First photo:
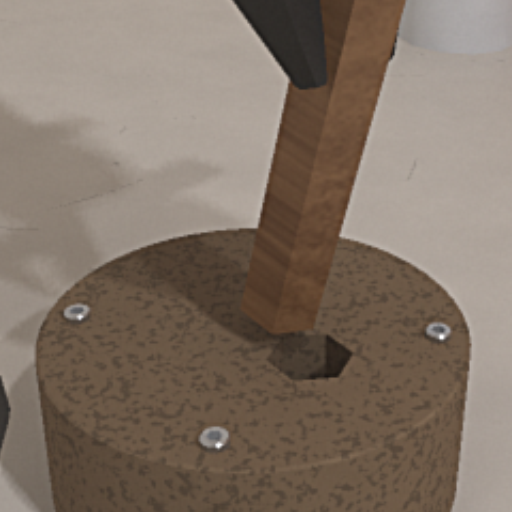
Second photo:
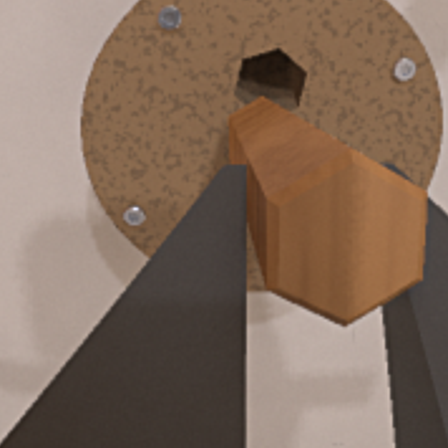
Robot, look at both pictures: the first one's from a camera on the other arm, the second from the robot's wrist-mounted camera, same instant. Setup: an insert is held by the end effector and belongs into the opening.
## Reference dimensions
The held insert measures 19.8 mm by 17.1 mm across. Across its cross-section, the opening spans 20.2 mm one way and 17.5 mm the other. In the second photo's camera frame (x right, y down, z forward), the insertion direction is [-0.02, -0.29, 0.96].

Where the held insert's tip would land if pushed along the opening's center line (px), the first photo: x=280, y=334
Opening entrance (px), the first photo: x=310, y=356
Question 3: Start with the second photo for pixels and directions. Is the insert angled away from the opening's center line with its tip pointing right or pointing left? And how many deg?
Left, 5°
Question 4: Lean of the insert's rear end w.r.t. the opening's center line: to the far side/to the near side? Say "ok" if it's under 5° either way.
Near side
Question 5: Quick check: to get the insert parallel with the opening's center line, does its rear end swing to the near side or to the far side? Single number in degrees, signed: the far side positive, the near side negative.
15
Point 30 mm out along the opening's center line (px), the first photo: x=312, y=240
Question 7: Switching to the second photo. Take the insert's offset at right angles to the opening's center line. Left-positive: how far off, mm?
4.0 mm
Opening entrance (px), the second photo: x=270, y=84
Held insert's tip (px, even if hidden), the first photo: x=280, y=308
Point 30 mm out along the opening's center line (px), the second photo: x=278, y=128
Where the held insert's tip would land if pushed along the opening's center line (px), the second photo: x=260, y=123
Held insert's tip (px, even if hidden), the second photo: x=261, y=134
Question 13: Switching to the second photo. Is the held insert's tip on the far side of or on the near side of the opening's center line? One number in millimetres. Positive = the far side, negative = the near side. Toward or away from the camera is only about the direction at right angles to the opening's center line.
10.6
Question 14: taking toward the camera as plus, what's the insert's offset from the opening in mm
-10.6 mm
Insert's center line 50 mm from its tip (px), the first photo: x=323, y=134
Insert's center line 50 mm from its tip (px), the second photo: x=289, y=169
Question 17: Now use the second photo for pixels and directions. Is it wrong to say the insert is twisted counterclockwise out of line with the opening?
No
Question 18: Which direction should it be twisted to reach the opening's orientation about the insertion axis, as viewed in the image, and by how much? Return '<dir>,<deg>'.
clockwise,12
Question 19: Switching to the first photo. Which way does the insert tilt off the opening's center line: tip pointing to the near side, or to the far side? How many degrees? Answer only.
Far side, 13°
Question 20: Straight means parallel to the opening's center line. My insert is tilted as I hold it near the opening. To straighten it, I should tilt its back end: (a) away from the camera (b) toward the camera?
a
